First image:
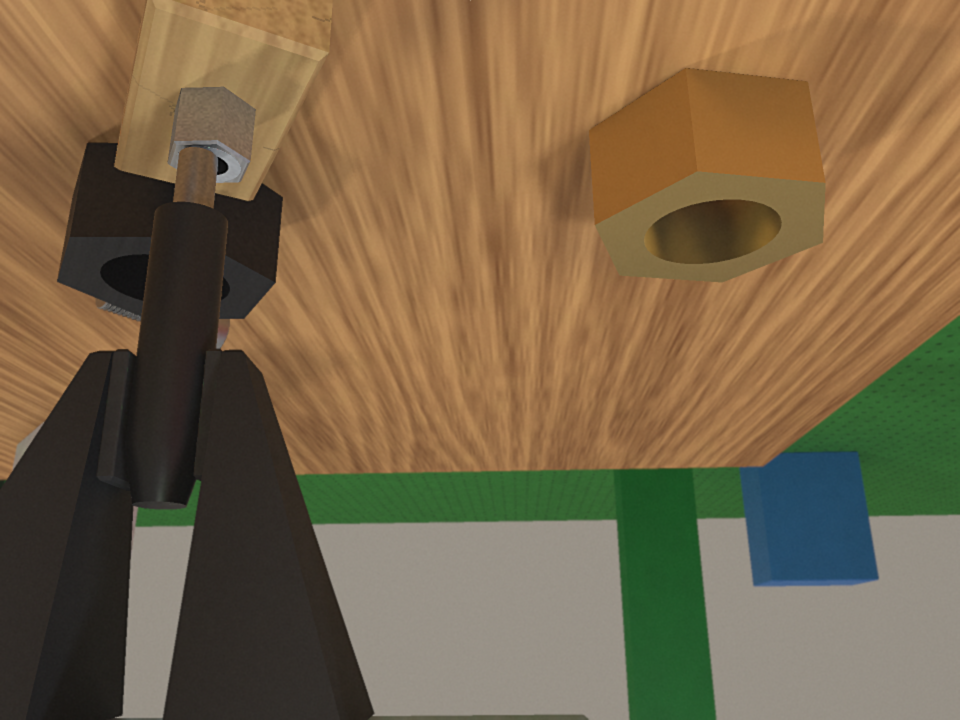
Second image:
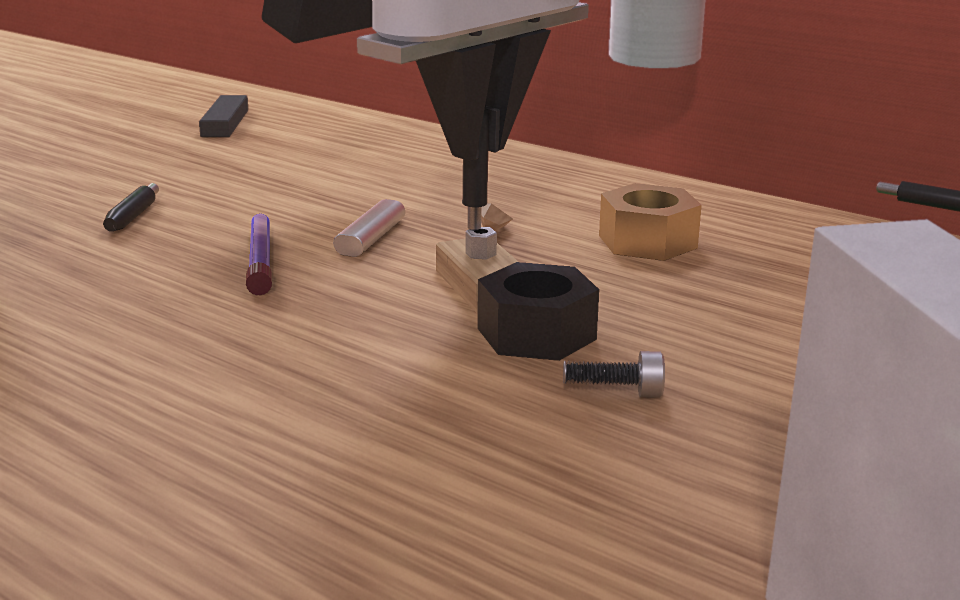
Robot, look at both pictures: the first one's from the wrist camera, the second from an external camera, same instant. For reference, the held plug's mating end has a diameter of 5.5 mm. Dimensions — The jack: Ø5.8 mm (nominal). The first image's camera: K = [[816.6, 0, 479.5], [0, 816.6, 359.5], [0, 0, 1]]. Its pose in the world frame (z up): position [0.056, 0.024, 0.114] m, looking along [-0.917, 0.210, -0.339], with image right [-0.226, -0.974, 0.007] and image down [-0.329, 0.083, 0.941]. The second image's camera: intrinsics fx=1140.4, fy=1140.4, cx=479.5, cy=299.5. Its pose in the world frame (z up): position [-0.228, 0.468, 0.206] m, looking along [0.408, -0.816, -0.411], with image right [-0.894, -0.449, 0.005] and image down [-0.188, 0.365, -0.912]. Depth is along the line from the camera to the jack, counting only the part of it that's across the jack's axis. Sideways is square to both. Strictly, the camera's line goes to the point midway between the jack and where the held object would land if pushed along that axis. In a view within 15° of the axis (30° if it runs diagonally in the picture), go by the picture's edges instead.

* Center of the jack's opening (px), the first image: (208, 164)
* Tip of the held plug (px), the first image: (199, 152)
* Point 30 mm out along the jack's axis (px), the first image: (185, 350)
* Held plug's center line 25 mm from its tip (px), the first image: (181, 310)
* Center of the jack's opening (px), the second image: (481, 231)
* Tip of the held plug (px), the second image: (474, 229)
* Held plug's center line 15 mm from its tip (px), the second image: (474, 193)
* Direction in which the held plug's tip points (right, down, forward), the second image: [-0.02, 0.91, 0.41]
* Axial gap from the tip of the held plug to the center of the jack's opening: 0.000 m
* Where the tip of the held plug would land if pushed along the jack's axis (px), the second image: (474, 229)
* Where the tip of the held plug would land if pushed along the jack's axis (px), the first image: (199, 151)

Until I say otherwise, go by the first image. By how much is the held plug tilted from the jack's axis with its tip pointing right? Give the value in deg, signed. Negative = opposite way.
-1

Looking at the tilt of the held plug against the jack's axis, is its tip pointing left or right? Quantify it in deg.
1° left

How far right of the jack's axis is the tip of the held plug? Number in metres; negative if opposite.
-0.002

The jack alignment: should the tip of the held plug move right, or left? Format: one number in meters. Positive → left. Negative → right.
-0.002

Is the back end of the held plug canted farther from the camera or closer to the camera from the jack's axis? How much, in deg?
0°
